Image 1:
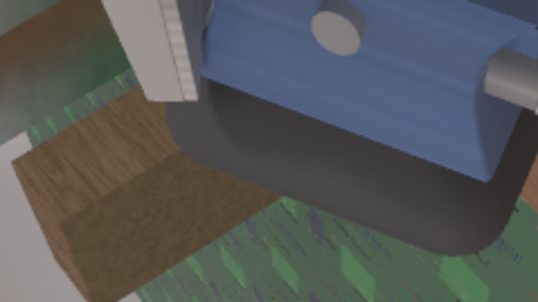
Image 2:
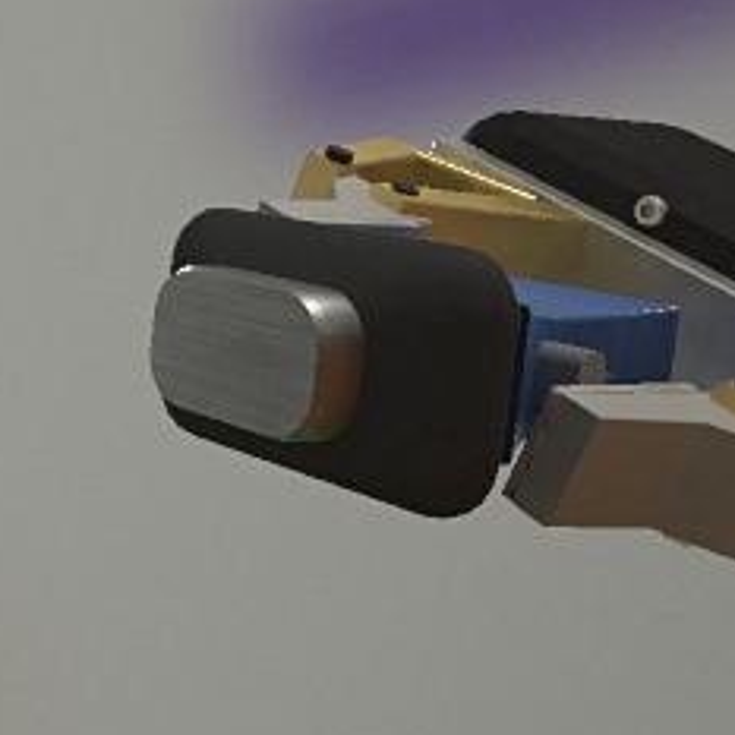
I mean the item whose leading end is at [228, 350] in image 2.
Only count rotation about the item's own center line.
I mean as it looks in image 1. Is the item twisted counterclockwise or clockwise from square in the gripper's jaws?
clockwise

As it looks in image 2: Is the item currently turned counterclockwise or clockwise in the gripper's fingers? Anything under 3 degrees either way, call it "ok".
counterclockwise

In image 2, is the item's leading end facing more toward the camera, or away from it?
toward
